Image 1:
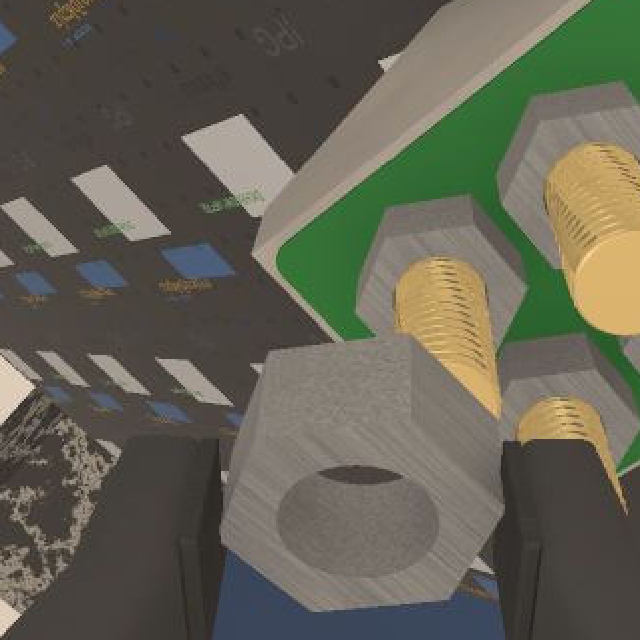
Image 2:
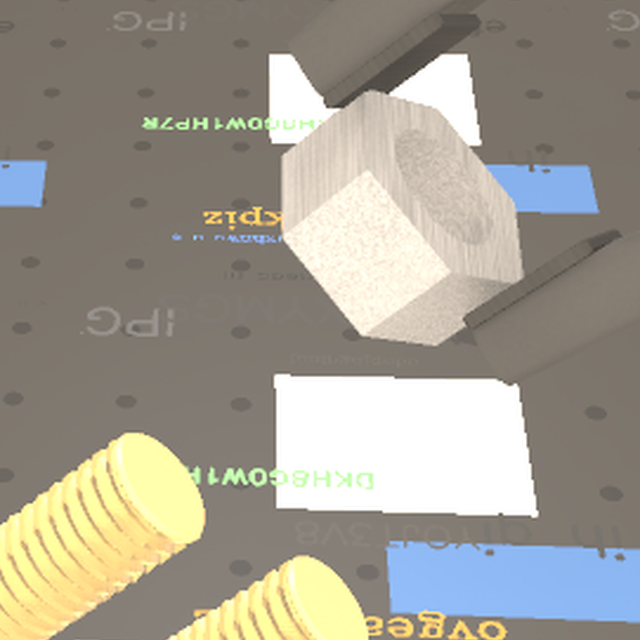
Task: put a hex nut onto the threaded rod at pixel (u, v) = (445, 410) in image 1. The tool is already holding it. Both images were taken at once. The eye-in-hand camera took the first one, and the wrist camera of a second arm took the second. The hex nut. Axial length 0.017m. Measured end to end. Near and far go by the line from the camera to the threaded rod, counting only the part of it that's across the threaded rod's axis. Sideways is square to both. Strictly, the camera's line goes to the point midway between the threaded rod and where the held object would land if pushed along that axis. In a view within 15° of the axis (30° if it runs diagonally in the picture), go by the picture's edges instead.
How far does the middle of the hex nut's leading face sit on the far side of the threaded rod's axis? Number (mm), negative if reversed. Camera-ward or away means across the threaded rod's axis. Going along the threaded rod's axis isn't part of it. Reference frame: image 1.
-21
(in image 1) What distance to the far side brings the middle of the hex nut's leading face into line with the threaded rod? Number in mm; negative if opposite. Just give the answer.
21
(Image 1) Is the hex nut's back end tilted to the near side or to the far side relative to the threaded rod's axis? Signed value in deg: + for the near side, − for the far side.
-8
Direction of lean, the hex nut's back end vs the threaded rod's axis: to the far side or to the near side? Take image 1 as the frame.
Far side
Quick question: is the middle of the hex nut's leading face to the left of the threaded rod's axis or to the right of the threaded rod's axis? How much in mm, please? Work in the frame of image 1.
13 mm left
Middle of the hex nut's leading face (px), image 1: (362, 432)
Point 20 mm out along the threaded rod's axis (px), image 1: (449, 478)
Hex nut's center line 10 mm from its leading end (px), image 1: (359, 484)
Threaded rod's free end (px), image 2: (163, 483)
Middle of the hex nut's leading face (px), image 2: (357, 252)
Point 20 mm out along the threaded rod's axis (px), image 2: (263, 413)
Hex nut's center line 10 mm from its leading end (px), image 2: (408, 214)
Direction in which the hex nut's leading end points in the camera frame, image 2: [-0.59, 0.47, 0.66]
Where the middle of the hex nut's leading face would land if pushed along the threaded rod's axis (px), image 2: (172, 389)
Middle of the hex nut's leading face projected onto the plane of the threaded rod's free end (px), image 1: (371, 303)
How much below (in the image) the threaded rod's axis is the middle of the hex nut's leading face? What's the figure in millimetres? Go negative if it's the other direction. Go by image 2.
-11
